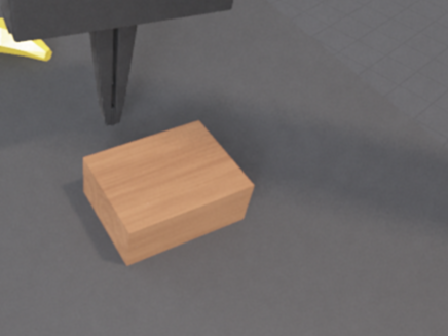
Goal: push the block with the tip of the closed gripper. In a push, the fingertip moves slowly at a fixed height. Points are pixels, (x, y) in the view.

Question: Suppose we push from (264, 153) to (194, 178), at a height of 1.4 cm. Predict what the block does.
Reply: It slides along with almost no turn.
